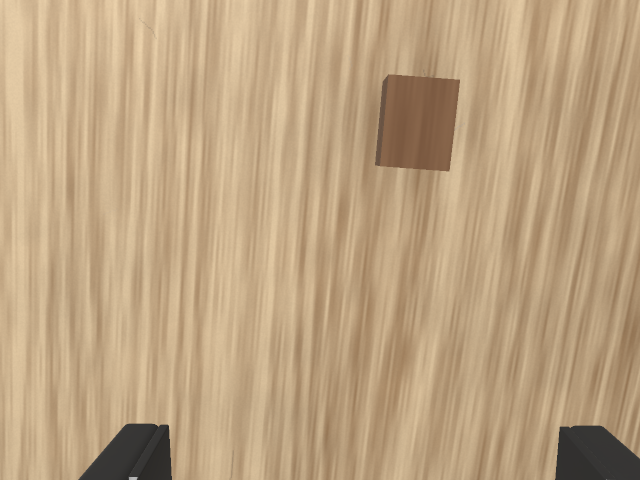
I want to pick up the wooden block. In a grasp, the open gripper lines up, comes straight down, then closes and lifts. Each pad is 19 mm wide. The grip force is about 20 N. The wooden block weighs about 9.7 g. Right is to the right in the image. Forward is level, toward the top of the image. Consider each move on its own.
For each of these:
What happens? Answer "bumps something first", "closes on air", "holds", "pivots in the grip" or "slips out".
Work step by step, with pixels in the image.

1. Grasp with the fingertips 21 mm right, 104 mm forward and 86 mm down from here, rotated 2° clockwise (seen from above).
Open fingertips: (279, 76) and (532, 86)
Their height above the table: 5 mm
Way in: clear.
The fingers overlap it by 14 mm from their tips.
Width at the pads: 26 mm
Once gripped, the pads press on it head-on.
Weight: about 9.7 g
Center of mass: (414, 125), 14 mm horizontally from the middle of where it's gripped
The pads can hold that.
Answer: holds

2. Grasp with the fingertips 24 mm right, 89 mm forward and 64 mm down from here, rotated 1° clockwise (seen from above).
Open fingertips: (282, 117) and (562, 120)
Their height above the table: 26 mm
Way in: clear.
Between the pads: nothing. They close 7 mm short of it.
Answer: closes on air
